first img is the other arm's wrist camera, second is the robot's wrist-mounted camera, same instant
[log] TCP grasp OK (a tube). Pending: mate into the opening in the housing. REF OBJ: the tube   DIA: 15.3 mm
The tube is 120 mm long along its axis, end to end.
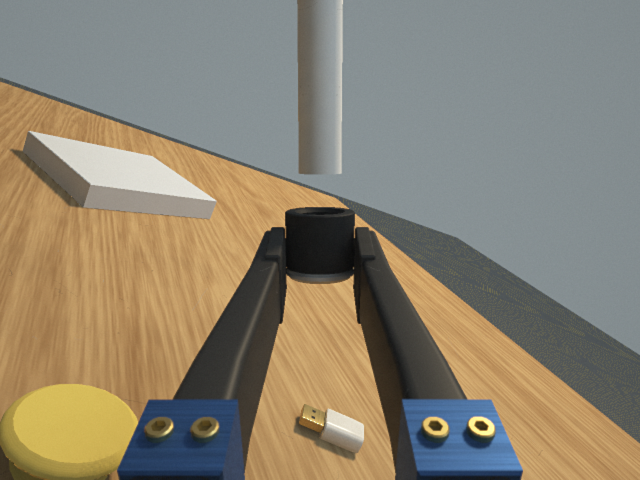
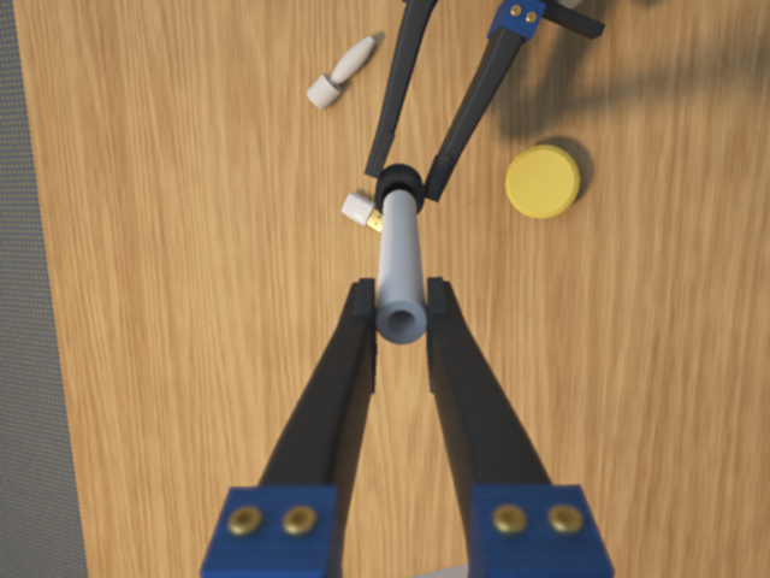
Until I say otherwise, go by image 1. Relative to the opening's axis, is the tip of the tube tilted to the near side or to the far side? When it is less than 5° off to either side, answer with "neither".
neither
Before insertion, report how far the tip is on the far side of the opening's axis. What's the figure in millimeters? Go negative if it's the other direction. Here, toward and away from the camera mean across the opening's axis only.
0.0
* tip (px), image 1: (320, 173)
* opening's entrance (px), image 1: (320, 211)
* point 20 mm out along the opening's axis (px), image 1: (320, 155)
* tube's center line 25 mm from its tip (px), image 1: (320, 101)
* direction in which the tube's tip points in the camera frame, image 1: [0.00, 0.98, 0.20]
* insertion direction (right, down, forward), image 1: [0.00, 0.98, 0.20]
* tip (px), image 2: (399, 206)
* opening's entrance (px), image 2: (399, 198)
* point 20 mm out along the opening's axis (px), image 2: (399, 209)
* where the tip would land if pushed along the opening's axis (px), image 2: (399, 198)
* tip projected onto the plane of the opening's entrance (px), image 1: (320, 211)
